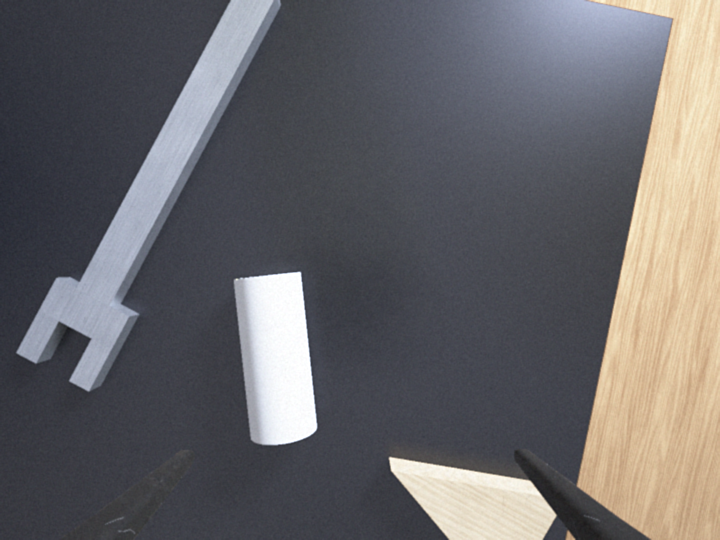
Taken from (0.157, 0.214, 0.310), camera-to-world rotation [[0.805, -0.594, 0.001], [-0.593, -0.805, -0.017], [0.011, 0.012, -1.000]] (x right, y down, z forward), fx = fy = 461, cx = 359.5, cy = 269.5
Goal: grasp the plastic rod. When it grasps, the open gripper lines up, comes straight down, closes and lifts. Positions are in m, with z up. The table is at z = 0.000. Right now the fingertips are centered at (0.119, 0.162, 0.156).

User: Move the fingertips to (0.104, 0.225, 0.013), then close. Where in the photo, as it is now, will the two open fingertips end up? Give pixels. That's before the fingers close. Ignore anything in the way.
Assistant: (194, 299) and (361, 299)

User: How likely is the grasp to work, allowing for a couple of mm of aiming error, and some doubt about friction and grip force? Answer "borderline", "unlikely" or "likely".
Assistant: likely

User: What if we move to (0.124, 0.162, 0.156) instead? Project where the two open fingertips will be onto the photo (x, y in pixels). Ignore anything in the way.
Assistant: (207, 446) and (527, 445)

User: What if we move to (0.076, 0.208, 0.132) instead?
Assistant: (55, 401) and (333, 400)
